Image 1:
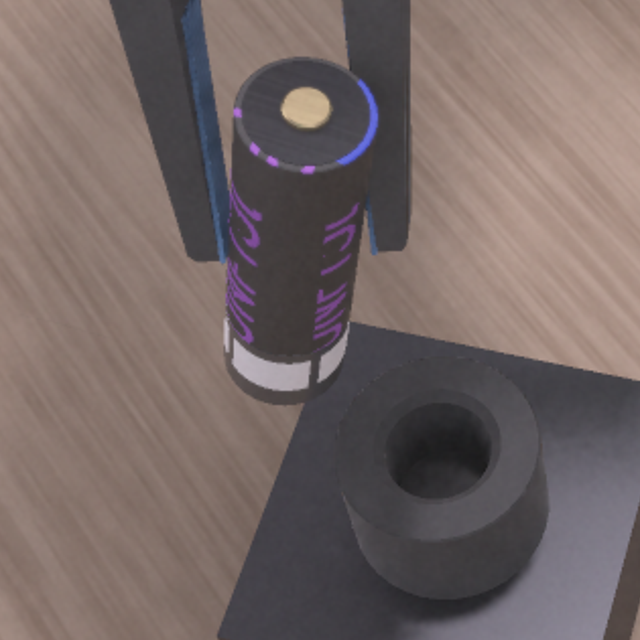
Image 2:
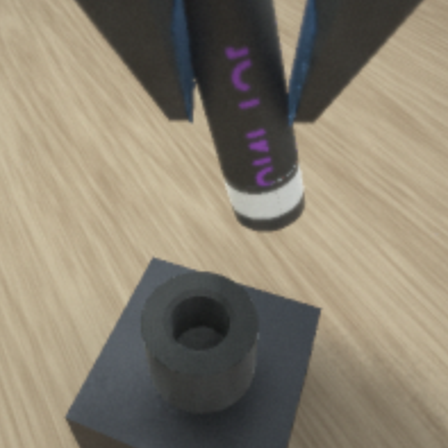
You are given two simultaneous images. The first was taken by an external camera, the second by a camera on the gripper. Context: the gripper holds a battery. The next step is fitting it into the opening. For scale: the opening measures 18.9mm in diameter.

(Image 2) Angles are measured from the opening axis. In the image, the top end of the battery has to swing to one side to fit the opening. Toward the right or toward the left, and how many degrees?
Toward the right, 12°
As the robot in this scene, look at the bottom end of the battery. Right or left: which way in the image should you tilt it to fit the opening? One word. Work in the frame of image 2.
left
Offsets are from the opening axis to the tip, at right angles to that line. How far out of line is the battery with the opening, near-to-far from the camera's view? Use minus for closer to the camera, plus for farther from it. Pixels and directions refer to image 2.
+6 mm
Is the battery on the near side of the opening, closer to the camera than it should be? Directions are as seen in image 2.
No
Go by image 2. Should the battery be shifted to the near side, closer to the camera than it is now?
Yes
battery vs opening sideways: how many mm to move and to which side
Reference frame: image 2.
19 mm, left
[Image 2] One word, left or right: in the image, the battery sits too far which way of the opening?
right
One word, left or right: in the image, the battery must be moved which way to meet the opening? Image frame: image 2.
left
